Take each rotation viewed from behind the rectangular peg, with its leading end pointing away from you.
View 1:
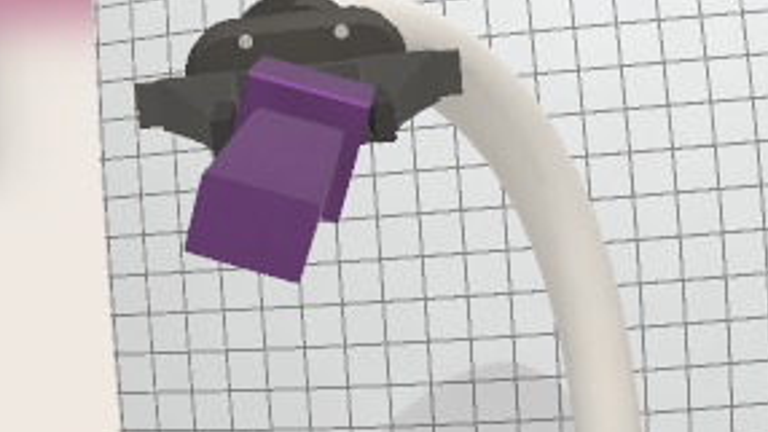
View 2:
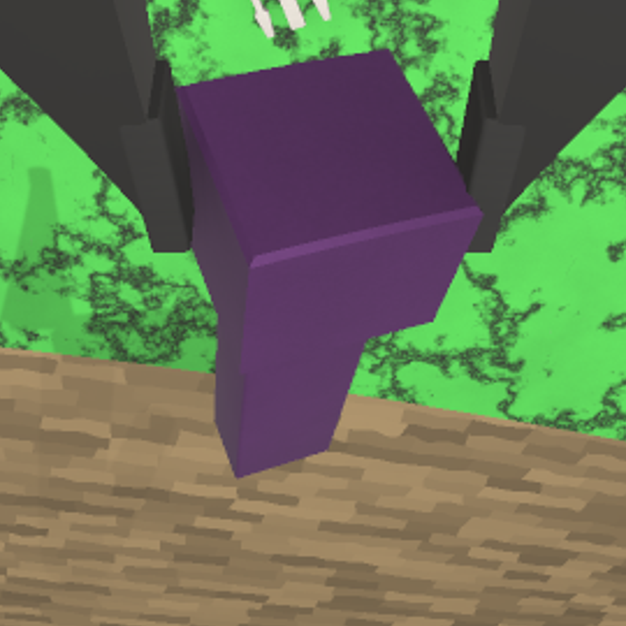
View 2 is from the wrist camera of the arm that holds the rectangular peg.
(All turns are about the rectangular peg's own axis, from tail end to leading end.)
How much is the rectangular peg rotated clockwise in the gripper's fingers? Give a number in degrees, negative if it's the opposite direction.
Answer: -21
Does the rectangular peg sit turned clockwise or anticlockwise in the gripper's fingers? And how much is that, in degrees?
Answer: anticlockwise, 21°
